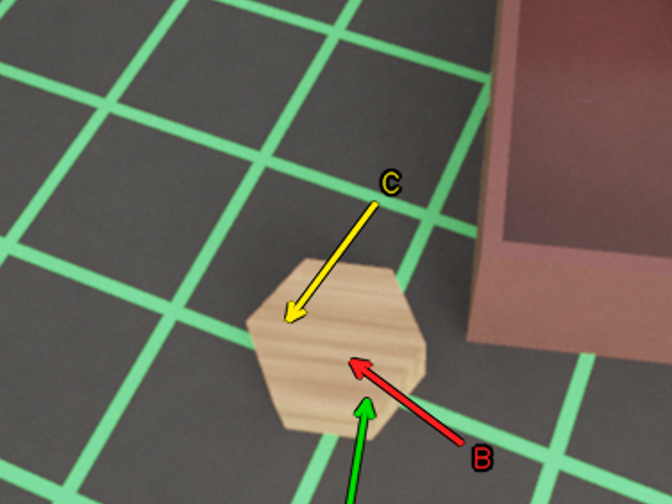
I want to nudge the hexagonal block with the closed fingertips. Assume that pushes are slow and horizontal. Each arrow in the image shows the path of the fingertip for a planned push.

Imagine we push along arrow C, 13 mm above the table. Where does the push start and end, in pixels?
From (375, 204) to (288, 319)

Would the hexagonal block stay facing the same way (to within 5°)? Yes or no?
No
